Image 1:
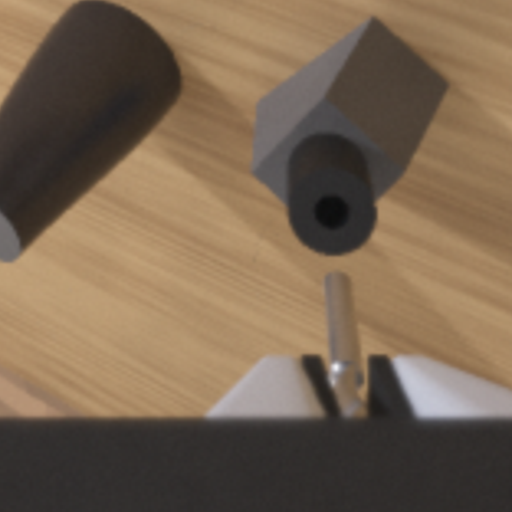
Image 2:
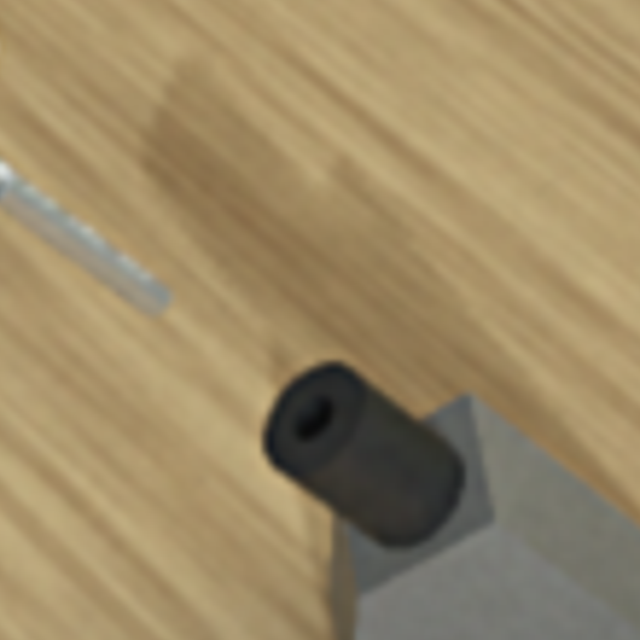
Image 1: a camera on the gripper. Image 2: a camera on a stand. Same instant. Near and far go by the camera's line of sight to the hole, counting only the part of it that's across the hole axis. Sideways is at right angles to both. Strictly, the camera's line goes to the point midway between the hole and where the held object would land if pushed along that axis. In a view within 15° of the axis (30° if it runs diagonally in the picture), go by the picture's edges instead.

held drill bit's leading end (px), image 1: (337,283)
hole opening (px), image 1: (331,212)
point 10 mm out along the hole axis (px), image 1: (334,239)
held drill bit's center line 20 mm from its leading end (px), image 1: (345,363)
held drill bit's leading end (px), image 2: (160,303)
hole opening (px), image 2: (313,418)
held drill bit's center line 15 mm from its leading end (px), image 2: (56,226)
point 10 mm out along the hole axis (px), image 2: (250,371)
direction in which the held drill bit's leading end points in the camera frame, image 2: [0.63, 0.46, 0.63]
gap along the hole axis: 2.41 cm
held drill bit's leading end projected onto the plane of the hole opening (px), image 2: (314,419)
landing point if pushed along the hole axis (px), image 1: (330,212)

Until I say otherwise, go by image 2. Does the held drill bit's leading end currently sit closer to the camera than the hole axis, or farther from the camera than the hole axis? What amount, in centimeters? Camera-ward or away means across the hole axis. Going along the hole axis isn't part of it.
0.02 cm closer
